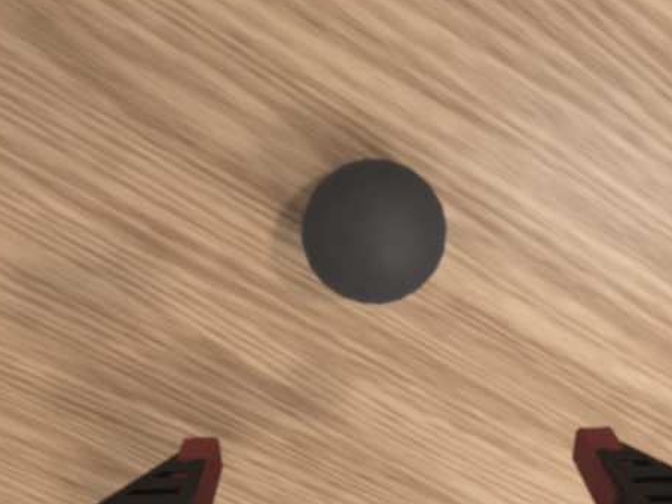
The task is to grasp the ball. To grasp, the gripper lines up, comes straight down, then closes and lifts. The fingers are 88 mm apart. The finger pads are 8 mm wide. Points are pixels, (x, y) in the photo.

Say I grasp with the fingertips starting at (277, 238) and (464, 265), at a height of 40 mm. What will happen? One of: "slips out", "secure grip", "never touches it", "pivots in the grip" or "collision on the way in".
secure grip
